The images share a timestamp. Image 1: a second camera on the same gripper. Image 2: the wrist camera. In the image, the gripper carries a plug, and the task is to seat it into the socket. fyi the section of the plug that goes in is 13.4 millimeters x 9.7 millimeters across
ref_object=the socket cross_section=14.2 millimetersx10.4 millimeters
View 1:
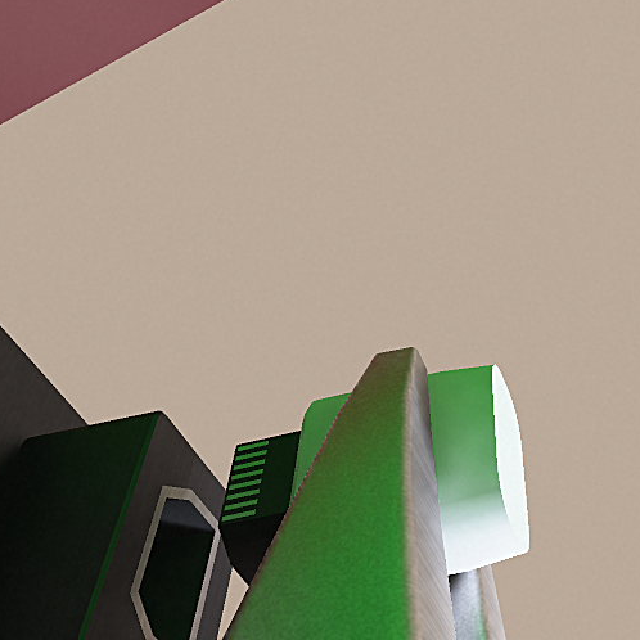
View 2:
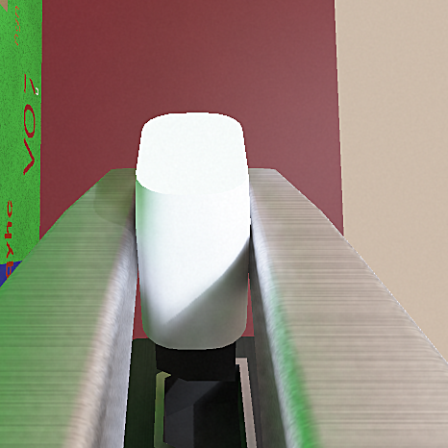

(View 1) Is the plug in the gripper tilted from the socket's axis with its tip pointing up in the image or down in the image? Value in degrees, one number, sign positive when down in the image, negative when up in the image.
1
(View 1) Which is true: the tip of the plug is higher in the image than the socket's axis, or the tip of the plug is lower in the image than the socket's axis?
Higher
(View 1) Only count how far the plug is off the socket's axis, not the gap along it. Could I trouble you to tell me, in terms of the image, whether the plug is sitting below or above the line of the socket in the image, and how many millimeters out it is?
Above, 4.4 mm
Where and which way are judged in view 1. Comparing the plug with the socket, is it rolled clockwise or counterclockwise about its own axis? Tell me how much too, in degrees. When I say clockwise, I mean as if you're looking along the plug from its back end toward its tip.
Clockwise, 1°
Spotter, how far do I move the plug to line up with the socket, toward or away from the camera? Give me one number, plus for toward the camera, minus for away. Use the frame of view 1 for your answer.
+1.7 mm
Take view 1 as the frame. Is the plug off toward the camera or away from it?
away
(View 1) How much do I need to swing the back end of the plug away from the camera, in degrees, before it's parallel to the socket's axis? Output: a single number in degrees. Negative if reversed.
0
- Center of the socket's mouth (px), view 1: x=177, y=568
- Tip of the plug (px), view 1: x=246, y=510
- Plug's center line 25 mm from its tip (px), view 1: x=473, y=461
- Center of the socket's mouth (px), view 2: x=203, y=407
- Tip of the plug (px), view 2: x=195, y=342
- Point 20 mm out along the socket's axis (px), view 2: x=204, y=293
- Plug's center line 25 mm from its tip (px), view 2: x=192, y=179
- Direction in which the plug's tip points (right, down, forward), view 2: [0.01, 0.87, 0.49]
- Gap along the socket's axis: 7.2 mm
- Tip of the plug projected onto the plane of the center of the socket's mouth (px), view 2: x=195, y=379
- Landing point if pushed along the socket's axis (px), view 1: x=184, y=522
